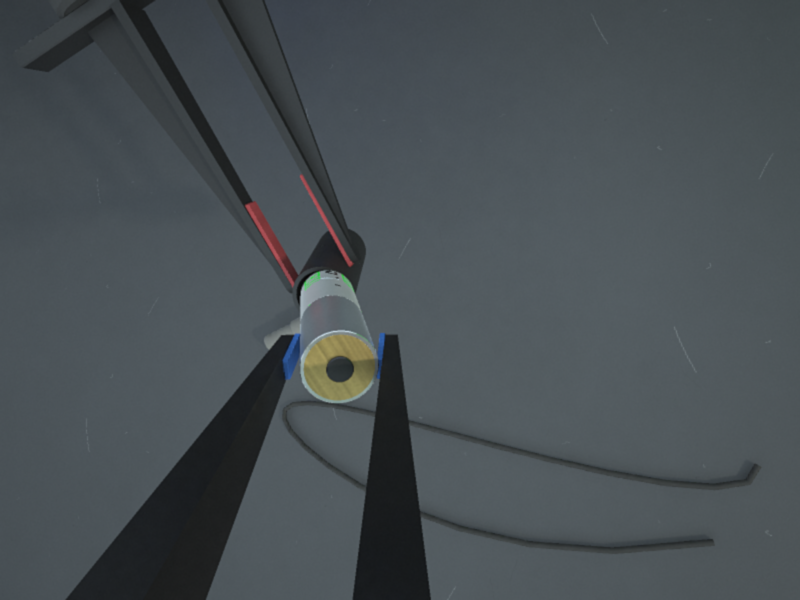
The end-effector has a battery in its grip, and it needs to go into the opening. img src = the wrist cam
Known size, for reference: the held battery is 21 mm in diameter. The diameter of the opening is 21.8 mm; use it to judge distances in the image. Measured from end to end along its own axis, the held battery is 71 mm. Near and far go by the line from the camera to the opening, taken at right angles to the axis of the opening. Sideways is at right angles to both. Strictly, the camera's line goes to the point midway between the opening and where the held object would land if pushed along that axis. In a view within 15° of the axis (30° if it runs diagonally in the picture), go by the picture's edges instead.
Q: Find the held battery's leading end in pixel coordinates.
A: [327, 295]

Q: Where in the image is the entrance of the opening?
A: [323, 295]

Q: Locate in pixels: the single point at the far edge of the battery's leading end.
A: [318, 319]

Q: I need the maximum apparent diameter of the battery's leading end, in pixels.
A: 53

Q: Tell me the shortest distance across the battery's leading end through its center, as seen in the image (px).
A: 50

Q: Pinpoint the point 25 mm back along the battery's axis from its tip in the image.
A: [330, 315]

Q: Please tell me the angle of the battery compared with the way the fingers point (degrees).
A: 14

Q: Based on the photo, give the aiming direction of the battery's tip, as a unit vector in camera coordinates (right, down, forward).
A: [-0.19, -0.28, 0.94]

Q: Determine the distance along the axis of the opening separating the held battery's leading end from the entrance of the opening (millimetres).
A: 3.1

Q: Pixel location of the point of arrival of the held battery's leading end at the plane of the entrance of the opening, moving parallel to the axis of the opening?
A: [328, 292]

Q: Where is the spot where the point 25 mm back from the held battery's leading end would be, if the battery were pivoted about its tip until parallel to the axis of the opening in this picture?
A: [316, 323]

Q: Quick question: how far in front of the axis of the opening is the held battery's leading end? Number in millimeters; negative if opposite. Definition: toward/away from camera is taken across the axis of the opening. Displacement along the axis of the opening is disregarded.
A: 2.2

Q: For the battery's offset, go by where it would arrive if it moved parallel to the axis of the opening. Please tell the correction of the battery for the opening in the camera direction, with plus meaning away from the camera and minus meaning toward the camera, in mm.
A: +2.2 mm

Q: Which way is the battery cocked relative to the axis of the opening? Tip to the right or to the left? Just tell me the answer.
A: Left

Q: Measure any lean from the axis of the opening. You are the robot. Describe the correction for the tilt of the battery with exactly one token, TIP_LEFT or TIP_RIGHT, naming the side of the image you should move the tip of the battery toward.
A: TIP_RIGHT

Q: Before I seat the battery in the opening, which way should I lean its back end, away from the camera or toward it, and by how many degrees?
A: Away from the camera, by 11 degrees.
